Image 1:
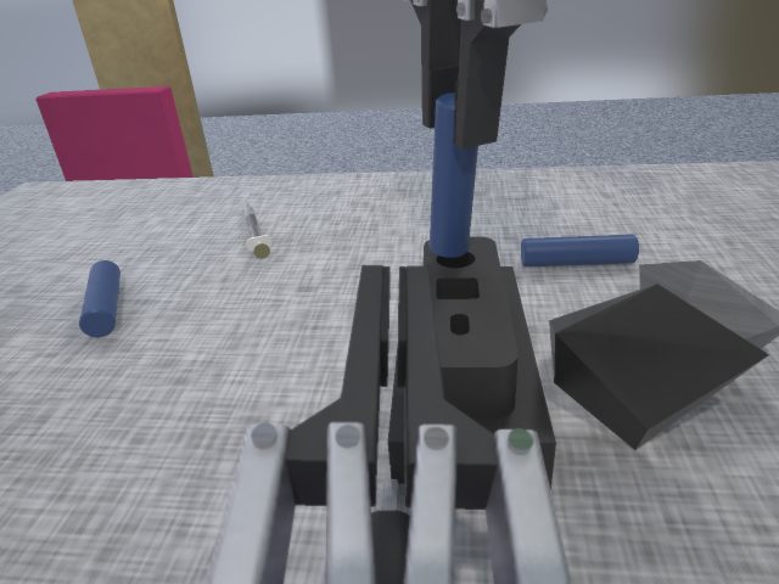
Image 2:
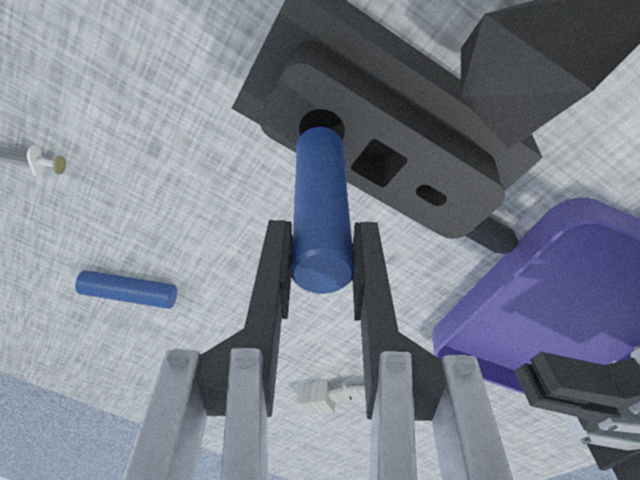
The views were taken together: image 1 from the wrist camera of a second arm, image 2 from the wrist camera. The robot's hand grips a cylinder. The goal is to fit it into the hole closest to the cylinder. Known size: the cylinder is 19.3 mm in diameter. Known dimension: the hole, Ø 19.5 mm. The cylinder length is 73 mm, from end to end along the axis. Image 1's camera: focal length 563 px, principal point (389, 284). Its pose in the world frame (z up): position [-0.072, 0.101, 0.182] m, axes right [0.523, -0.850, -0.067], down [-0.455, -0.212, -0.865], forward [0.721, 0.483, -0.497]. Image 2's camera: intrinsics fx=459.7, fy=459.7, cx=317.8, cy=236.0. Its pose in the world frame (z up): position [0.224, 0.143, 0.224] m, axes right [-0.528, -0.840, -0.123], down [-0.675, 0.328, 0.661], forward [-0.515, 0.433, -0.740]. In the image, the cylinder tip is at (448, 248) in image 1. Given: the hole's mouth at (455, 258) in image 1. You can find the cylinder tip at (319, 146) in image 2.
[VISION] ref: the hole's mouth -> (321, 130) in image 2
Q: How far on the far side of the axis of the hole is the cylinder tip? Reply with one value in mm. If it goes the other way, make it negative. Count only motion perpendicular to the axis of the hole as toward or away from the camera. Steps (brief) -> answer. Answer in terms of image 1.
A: Image 1: tip at (448, 248), hole at (455, 258)
Image 2: tip at (319, 146), hole at (321, 130)
Let g be the gap along the axis, d the offset away from image 1's camera, and s the offset to the right in image 1
s ≈ -3.3 mm
In image 1 it looks 5.1 mm out along the axis: 0.89 g + 0.46 d = 5.1
In image 2 it looks 0.8 mm across the axis (right is positive): -0.94 d + 0.34 s = 0.8
Solving: g = 6.8 mm, d = -2.0 mm
=> -2.0
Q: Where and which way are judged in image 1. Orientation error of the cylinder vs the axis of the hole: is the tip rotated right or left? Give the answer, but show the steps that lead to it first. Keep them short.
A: Tip at (448, 248)
50 mm back along its center line: (455, 152)
If it were straight, that would be at (447, 148)
The difference has a component of 8.3 px right
At about 2.28 px/mm, that's 8.3 / 2.28 = 3.6 mm
Its back end leans asin(3.6 / 50) = 4° that way, so its tip points left
=> Left
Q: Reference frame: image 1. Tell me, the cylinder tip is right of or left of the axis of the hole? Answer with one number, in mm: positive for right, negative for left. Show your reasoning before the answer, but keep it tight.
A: Tip at (448, 248), hole at (455, 258)
Gap along the axis ≈ 6.8 mm
Pushed straight in, it lands at (448, 260)
Its miss has a component of 6.7 px left
Scale that way ≈ 2.02 px/mm
Offset = 6.7 / 2.02 = 3.3 mm
=> -3.3
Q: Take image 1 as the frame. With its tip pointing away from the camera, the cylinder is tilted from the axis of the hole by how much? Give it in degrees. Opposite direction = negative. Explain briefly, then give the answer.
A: If it were straight, the cylinder would be seen about 64° from end-on
It's seen about 57° from end-on
Its back end leans 64 - 57 = 7° towards the camera, so its tip points away from the camera
=> 7
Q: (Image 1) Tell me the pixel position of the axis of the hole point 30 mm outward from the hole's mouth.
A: (455, 202)
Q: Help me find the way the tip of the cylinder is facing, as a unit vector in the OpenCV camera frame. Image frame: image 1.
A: [0.00, 0.80, 0.60]
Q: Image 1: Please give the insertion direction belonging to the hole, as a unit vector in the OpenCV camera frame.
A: [0.07, 0.87, 0.50]
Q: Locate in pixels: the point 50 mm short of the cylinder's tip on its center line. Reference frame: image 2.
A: (321, 224)
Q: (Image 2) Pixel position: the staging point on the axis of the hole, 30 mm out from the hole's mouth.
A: (312, 169)
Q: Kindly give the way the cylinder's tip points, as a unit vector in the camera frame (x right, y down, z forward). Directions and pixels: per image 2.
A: [-0.01, -0.66, 0.75]
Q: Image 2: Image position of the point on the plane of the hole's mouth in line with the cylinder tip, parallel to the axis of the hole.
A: (321, 138)
